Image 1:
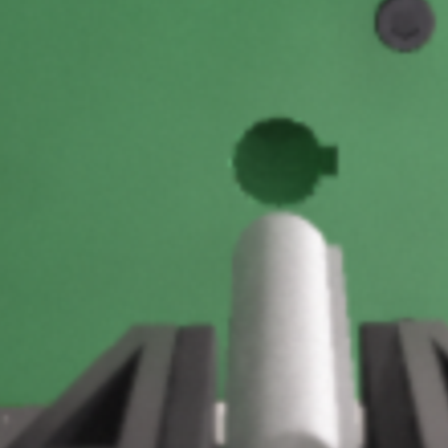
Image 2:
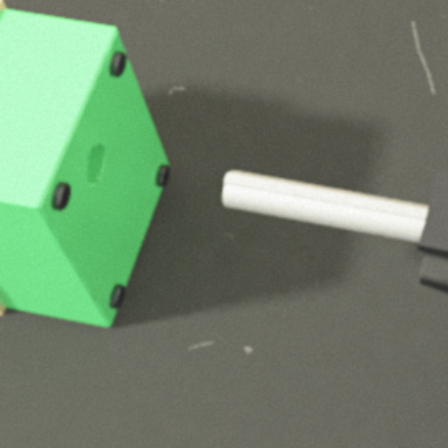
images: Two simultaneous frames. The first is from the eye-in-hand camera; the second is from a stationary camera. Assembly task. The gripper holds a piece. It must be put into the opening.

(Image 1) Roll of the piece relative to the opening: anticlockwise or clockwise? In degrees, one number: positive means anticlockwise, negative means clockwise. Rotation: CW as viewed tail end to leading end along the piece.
0
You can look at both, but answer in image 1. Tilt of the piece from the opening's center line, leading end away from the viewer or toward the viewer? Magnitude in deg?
0°
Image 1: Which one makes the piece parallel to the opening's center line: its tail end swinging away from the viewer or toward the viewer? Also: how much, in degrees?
0°
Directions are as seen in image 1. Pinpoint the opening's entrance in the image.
(278, 162)
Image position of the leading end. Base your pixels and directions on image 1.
(279, 257)
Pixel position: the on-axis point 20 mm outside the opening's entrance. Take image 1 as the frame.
(278, 224)
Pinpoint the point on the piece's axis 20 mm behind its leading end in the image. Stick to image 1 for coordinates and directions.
(279, 340)
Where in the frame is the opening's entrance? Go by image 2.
(96, 164)
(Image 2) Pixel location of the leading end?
(228, 188)
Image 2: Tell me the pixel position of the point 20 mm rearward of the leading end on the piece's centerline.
(321, 205)
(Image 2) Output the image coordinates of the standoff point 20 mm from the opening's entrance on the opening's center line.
(186, 180)
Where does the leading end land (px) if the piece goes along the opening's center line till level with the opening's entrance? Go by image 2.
(96, 164)
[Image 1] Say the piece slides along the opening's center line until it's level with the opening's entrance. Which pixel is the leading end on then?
(278, 162)
